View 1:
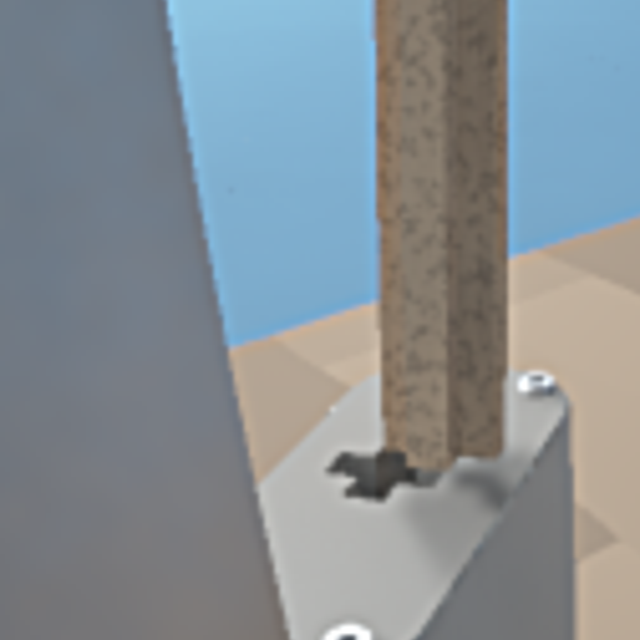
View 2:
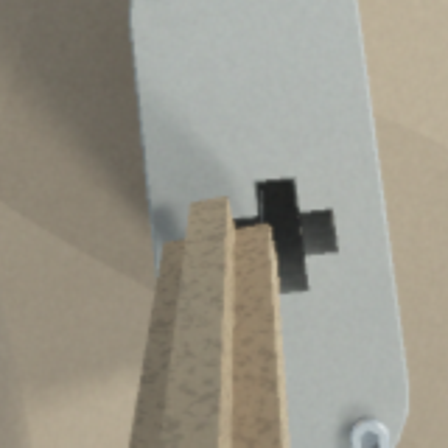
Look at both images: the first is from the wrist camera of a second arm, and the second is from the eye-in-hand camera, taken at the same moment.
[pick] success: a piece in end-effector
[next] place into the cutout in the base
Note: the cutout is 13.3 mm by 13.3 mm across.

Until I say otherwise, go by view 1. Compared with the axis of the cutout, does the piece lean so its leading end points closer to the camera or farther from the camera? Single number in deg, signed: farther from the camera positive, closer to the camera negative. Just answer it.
-6
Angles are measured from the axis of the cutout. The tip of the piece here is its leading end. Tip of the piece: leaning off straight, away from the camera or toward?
Toward
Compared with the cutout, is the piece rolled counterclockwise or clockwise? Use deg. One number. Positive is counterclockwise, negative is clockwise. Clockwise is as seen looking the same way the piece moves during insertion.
5
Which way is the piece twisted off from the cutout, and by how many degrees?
Counterclockwise, 5°
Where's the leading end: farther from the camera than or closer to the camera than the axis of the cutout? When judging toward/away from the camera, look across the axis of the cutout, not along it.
closer
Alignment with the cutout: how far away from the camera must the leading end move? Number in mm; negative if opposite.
3.0
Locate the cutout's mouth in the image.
(385, 469)
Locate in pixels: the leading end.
(445, 447)
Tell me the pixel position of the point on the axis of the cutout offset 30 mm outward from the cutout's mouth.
(363, 216)
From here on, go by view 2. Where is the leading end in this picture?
(219, 252)
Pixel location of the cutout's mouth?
(281, 235)
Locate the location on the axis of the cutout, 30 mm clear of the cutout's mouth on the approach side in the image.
(289, 327)
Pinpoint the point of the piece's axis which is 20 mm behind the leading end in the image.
(215, 336)
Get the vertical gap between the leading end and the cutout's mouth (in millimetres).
3.9
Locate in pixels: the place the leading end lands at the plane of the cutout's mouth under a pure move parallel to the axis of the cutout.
(220, 242)
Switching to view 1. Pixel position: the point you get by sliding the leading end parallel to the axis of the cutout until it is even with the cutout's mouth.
(447, 477)
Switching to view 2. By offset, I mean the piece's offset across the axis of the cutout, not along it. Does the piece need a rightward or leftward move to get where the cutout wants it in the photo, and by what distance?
Rightward, 7.3 mm
